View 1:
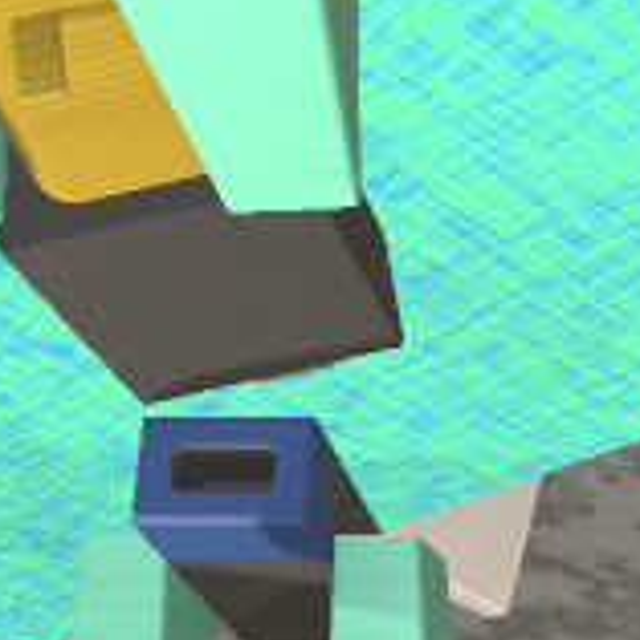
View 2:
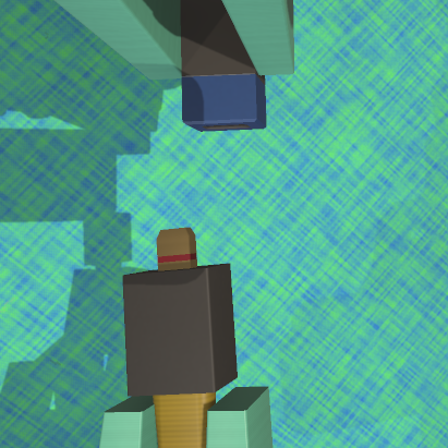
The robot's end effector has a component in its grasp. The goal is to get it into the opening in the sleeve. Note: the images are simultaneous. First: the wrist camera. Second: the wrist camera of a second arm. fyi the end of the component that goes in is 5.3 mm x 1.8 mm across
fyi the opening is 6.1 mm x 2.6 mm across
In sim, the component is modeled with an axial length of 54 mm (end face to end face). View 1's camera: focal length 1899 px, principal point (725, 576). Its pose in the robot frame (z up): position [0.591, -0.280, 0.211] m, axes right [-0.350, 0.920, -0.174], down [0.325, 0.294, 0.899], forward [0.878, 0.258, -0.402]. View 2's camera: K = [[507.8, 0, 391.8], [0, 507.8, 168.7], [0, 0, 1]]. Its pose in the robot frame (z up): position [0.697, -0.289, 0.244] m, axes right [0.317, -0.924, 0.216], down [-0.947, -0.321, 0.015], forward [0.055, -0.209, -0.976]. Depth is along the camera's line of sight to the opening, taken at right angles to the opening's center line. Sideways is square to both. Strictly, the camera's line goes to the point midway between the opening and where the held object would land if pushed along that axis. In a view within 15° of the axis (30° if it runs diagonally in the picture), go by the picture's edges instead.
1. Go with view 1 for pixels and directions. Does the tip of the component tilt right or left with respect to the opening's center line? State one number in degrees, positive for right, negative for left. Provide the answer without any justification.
3
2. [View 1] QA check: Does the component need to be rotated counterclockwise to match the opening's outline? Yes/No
No
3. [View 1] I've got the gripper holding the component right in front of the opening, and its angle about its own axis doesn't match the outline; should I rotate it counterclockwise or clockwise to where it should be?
Rotate it 13° clockwise.
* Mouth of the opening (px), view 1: (222, 467)
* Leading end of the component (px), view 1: (295, 363)
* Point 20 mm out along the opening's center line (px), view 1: (115, 323)
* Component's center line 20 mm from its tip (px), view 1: (165, 176)
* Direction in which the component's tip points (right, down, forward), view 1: [0.06, 0.29, 0.95]
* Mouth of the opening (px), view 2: (226, 126)
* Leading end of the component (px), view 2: (175, 228)
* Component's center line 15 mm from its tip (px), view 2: (181, 332)
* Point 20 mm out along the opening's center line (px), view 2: (229, 261)
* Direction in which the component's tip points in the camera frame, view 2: [-0.10, -0.99, 0.10]
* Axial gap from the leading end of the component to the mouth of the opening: 15 mm
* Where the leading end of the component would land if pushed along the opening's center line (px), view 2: (174, 129)
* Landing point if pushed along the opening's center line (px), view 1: (352, 464)
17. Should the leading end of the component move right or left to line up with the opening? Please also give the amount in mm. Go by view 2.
7 mm right
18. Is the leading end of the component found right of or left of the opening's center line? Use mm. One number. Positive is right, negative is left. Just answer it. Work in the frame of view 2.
-7
